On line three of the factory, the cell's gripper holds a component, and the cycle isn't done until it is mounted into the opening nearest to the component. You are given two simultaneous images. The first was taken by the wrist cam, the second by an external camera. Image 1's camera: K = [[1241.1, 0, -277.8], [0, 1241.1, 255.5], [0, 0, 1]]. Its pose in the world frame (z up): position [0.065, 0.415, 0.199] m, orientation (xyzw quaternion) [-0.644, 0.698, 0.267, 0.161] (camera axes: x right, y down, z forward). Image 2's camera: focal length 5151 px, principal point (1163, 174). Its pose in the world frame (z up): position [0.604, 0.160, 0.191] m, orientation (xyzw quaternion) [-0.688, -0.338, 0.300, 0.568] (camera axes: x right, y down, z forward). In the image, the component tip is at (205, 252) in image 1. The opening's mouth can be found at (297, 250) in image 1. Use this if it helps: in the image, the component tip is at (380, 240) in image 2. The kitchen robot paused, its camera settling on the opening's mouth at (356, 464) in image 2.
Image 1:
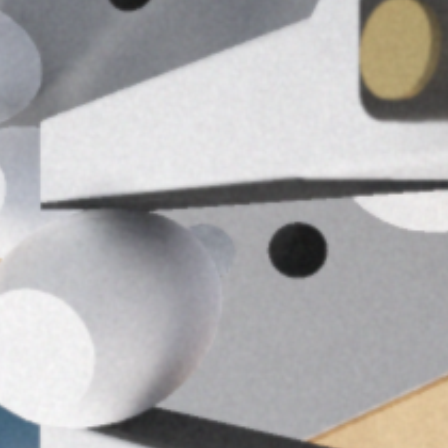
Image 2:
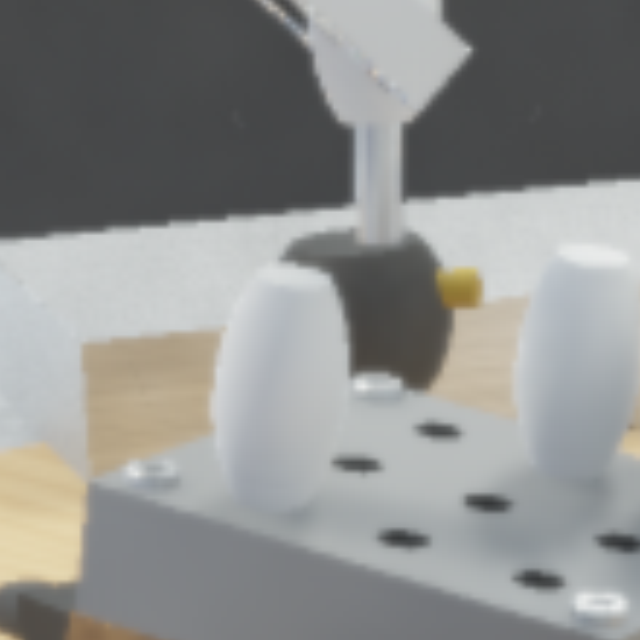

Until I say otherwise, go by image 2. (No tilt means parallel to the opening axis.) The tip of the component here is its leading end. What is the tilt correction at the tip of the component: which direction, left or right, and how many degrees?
Left, 8°

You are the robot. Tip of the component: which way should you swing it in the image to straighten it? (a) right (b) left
b

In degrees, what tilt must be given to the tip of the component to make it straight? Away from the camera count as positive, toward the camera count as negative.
+6°

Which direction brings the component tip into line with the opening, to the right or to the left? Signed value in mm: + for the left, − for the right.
0.0

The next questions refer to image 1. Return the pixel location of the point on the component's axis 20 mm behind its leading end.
(138, 291)

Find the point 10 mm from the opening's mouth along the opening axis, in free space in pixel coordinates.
(269, 250)

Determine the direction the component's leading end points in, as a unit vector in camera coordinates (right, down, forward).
[0.59, -0.16, 0.79]

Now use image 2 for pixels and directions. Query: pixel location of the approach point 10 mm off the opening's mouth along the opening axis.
(365, 387)

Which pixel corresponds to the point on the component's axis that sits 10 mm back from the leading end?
(378, 159)

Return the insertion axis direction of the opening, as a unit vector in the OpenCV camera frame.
[-0.14, 0.96, 0.25]

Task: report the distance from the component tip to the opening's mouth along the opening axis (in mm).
28.9 mm

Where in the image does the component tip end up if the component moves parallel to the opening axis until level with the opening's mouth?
(356, 463)

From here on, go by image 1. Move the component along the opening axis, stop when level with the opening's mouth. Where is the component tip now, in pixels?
(297, 252)

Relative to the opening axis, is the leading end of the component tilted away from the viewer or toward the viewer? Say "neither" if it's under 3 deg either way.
away

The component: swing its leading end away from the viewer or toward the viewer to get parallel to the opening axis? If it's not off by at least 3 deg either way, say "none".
toward
